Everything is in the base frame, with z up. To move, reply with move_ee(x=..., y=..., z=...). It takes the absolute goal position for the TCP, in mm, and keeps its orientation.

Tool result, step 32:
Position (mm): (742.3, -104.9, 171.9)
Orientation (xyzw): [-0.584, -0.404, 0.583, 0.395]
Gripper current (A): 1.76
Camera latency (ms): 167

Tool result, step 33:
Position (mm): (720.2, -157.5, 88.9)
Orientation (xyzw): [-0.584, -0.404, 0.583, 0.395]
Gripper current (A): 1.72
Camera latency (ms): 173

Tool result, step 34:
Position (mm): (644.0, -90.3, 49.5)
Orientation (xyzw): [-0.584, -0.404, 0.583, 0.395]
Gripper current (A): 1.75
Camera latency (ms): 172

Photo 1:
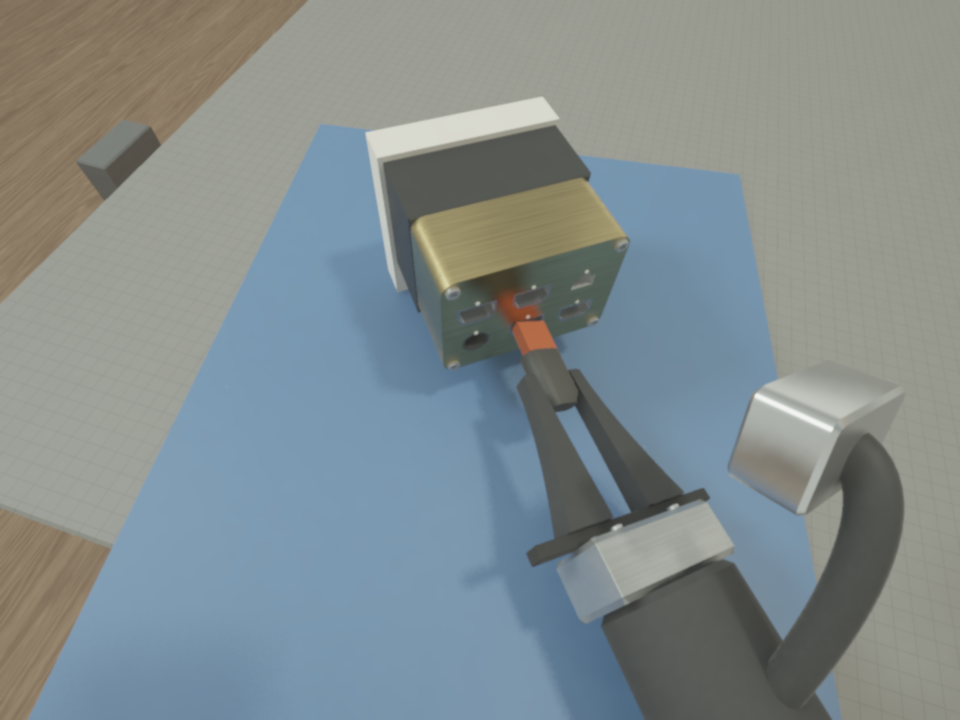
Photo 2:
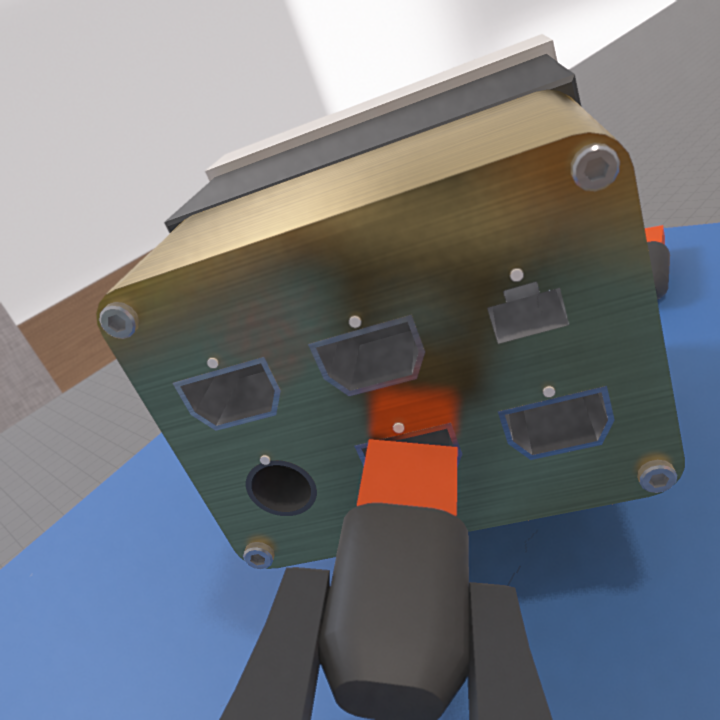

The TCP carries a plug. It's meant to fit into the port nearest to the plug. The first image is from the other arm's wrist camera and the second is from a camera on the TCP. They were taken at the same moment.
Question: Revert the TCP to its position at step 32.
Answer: move_ee(x=742.3, y=-104.9, z=171.9)
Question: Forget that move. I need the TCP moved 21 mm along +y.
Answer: move_ee(x=644.0, y=-69.3, z=49.5)
